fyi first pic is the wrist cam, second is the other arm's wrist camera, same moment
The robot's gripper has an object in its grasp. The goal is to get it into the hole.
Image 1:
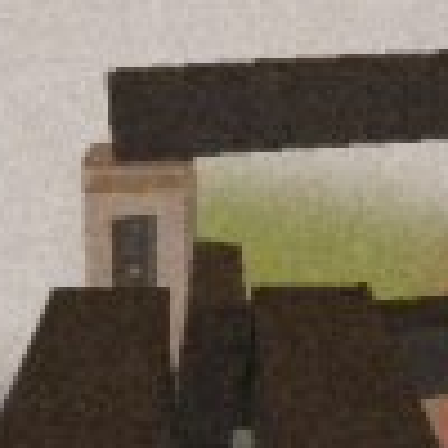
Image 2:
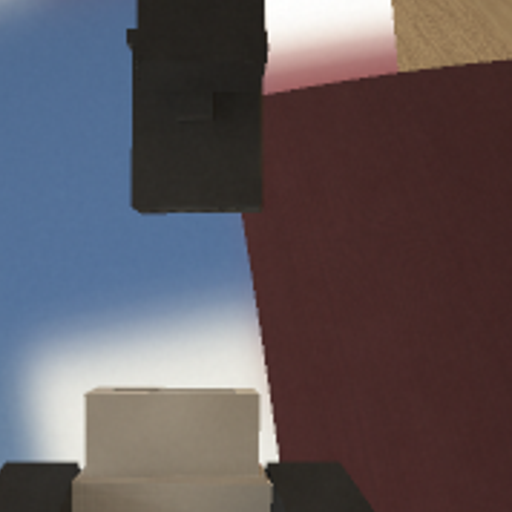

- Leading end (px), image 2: (198, 210)
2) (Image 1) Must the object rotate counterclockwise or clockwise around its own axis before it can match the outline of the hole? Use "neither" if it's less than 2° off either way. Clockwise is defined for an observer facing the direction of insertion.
Counterclockwise
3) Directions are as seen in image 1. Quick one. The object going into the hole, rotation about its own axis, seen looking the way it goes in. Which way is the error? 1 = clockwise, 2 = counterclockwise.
1
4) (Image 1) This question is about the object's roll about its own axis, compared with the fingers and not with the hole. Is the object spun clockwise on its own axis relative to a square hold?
Yes
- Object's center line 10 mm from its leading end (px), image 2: (198, 128)
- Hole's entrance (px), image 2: (173, 390)
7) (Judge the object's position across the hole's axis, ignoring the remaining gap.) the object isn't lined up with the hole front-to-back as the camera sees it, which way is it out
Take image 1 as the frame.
forward, toward the camera
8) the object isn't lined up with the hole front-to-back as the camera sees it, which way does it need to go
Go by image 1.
back, away from the camera
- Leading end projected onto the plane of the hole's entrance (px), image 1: (207, 255)
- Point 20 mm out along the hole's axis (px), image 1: (123, 339)
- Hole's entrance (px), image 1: (135, 282)
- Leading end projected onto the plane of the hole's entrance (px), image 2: (197, 395)
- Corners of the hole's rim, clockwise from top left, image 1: (110, 216), (156, 215), (159, 346), (114, 346)
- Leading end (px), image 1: (207, 314)
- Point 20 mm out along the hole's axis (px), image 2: (174, 234)
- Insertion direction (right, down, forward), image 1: [-0.01, -0.27, 0.96]
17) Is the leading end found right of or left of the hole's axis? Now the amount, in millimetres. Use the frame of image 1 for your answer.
Right, 8.0 mm
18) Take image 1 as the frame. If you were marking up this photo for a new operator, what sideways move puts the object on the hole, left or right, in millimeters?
Left, 8.0 mm
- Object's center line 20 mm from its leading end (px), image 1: (207, 390)
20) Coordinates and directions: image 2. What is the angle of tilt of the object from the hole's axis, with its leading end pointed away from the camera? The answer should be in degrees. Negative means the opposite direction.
0
